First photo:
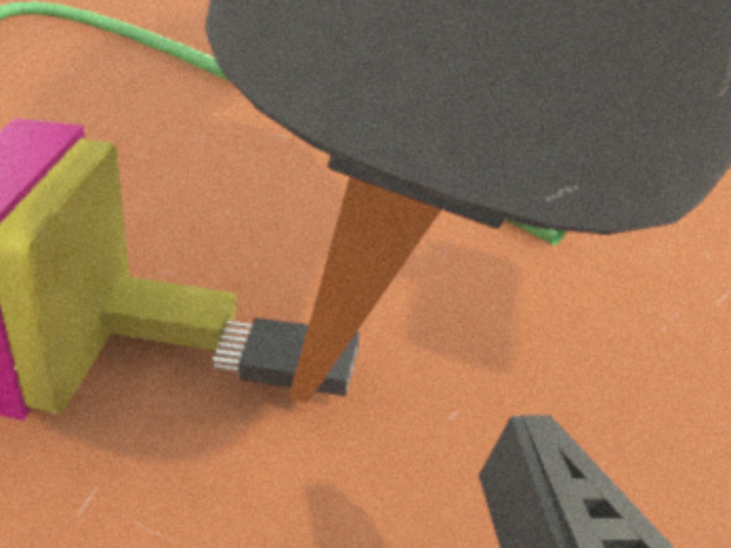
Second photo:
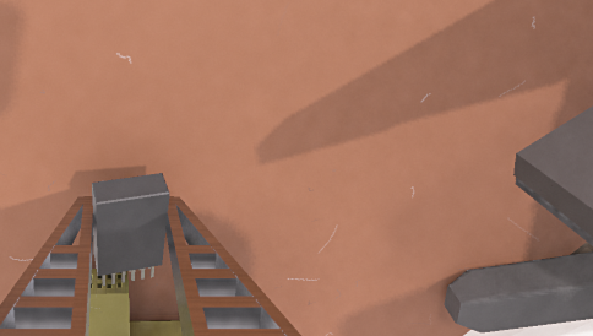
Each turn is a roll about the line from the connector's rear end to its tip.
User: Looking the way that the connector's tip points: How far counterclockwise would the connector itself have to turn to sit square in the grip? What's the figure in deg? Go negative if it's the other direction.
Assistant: -10
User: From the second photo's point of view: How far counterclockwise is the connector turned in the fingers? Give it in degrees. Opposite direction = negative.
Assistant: 10
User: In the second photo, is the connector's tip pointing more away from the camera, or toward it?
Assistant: away
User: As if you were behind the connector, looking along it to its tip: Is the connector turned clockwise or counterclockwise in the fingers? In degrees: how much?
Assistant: counterclockwise, 10°
